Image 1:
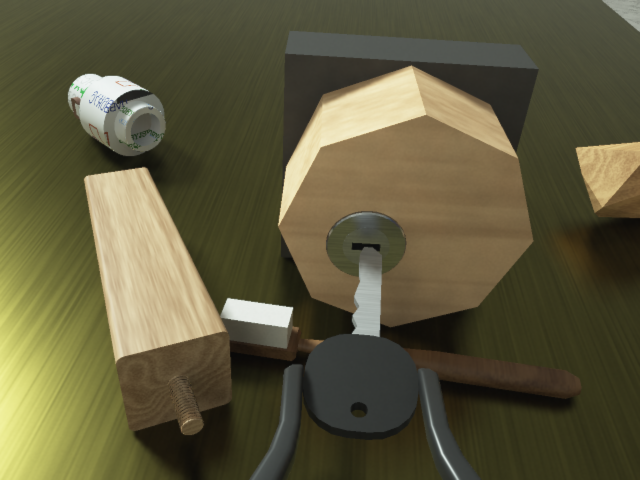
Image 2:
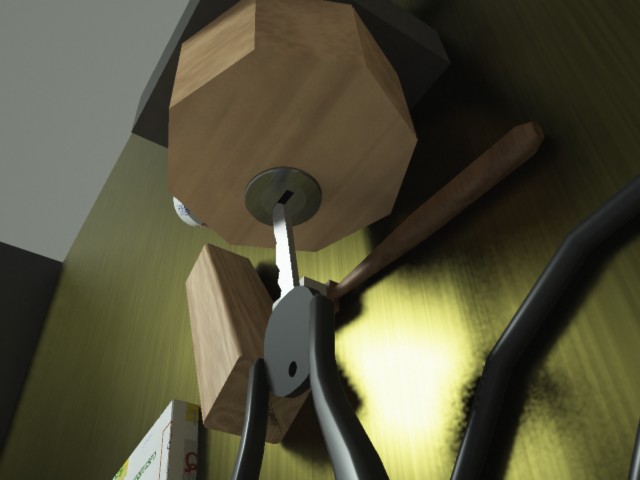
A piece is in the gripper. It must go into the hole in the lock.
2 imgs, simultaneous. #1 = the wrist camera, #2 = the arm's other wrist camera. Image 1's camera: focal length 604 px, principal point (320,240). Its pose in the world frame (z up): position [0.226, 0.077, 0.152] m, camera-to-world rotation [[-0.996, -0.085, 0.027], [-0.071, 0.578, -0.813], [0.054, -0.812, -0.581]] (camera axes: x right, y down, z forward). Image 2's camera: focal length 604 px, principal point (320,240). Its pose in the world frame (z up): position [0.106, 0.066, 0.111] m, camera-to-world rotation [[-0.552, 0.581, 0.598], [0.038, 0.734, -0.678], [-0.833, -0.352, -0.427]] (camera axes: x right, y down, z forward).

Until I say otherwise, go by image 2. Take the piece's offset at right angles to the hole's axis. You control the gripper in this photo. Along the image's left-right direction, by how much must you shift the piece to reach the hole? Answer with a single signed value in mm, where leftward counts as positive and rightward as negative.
-1.5 mm

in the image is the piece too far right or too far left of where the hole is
too far left

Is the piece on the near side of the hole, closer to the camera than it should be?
Yes

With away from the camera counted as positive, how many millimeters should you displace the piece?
1.3 mm

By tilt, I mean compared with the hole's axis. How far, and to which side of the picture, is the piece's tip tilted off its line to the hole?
4° to the left

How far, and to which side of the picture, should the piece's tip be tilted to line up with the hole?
4° to the right

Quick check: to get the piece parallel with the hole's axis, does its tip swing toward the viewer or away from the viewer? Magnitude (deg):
Away, 7°

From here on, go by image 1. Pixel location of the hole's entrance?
(366,246)

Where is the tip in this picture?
(368,250)

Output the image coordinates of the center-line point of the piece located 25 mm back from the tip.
(364,315)

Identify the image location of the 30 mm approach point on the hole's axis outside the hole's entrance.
(370,314)

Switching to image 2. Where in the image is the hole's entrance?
(283,200)

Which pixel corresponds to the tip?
(278,206)

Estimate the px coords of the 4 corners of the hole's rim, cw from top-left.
(286,189), (294,192), (280,210), (272,207)

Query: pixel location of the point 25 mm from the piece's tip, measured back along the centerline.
(286,273)

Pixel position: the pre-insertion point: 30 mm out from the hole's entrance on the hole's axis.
(285,271)

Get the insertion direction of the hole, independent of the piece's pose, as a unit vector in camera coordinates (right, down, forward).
[-0.07, -0.70, 0.71]

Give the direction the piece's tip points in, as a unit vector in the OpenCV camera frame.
[-0.13, -0.79, 0.61]

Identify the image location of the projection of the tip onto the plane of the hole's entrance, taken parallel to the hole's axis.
(278,197)

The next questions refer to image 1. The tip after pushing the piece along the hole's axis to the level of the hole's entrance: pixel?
(367,241)
